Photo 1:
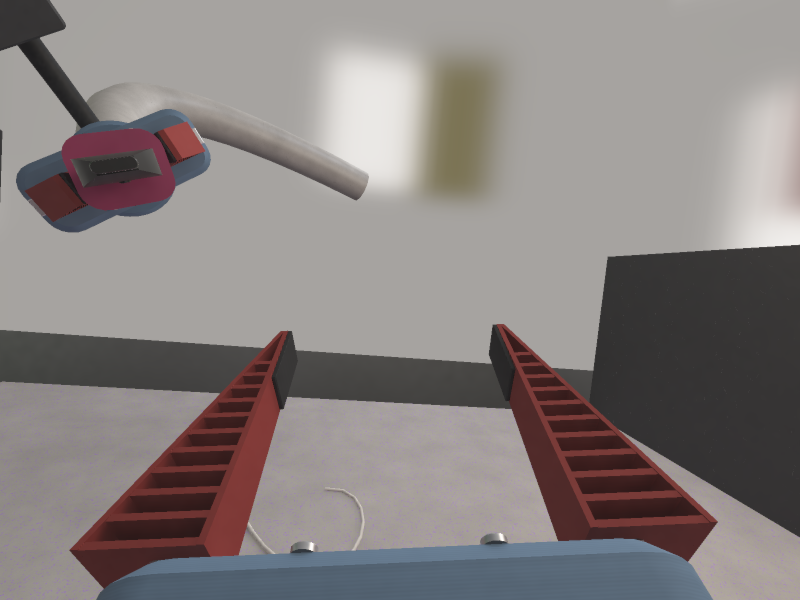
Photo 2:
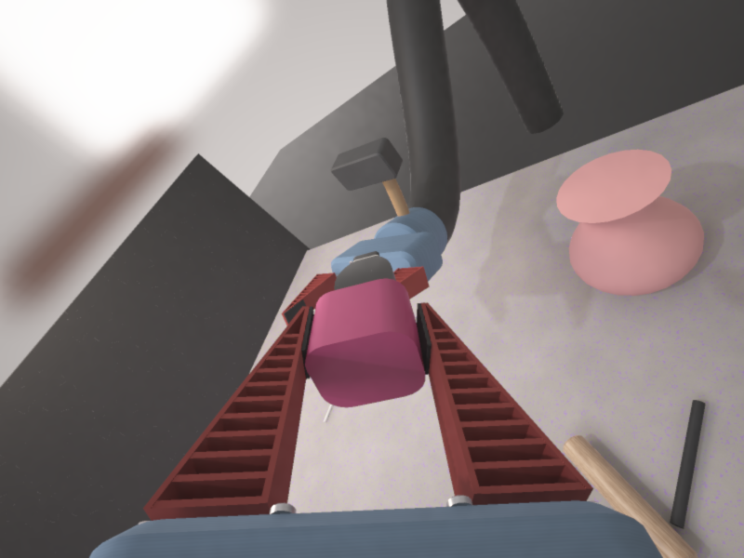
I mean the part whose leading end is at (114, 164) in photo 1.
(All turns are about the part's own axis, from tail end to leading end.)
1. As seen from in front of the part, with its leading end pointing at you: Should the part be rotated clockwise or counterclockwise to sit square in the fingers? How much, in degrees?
16° counterclockwise

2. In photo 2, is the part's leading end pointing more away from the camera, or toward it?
away
